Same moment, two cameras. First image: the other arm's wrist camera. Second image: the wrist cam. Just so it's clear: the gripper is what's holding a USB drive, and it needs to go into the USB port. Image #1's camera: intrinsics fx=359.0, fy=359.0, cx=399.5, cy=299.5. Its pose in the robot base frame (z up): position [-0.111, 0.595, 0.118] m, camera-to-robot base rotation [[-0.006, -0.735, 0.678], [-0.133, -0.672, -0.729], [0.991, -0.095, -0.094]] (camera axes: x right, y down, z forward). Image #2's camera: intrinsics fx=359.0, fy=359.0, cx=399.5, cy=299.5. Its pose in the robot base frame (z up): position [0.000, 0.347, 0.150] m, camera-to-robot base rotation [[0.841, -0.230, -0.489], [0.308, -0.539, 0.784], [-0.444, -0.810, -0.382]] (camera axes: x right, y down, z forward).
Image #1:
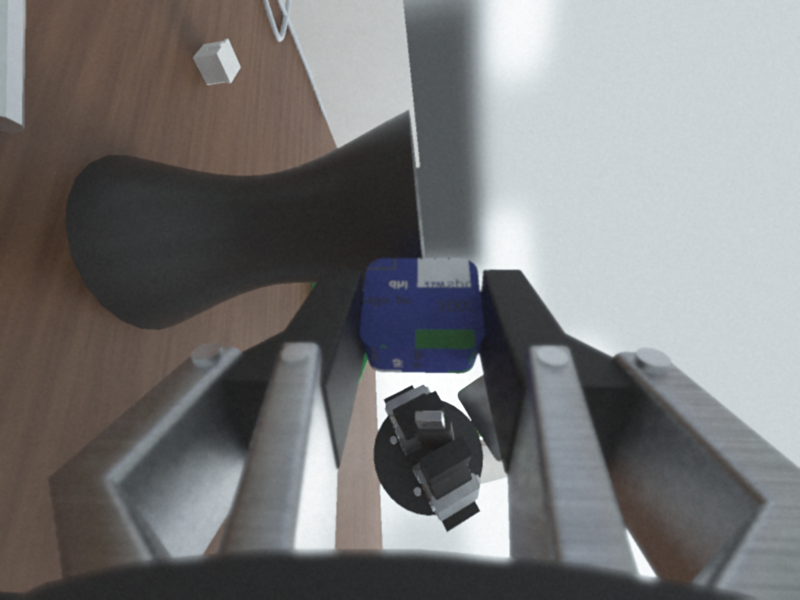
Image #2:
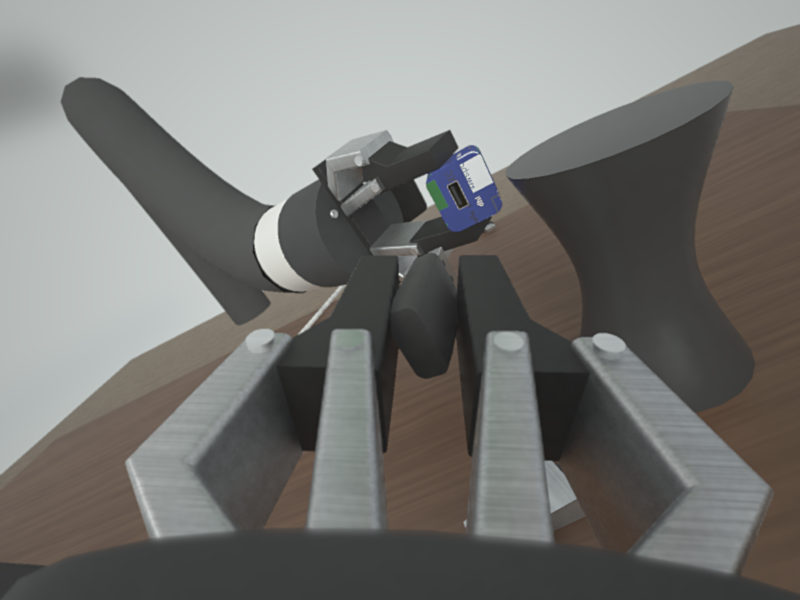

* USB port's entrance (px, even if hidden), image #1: [425, 337]
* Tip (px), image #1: [428, 415]
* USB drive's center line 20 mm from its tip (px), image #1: [433, 429]
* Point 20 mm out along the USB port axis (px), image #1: [424, 364]
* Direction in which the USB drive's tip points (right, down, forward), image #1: [-0.18, -0.58, -0.79]
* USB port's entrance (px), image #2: [458, 195]
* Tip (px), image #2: [443, 266]
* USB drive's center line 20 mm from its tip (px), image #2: [433, 296]
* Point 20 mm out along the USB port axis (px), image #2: [458, 210]
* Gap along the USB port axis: 67.5 mm
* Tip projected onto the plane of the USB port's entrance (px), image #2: [446, 196]
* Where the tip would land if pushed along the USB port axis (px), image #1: [432, 353]
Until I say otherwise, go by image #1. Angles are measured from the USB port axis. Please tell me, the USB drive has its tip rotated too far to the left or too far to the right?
Too far to the left.
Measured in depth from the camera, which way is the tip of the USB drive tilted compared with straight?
Away from the camera
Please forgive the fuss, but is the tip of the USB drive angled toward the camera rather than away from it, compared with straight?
No
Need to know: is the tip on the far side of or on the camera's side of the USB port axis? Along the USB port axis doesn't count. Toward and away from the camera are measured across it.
Camera's side
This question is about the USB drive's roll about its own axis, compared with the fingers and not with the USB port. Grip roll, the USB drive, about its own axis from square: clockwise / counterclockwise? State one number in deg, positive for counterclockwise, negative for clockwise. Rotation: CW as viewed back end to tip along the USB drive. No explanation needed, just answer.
+28
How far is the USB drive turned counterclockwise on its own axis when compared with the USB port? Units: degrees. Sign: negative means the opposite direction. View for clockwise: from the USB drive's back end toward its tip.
0
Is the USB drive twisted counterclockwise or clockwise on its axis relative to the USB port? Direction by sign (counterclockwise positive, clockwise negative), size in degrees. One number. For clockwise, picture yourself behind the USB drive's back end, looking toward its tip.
0
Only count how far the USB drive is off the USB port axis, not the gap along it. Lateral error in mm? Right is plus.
2.3 mm
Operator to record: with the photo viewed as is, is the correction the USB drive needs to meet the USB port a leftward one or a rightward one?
Leftward
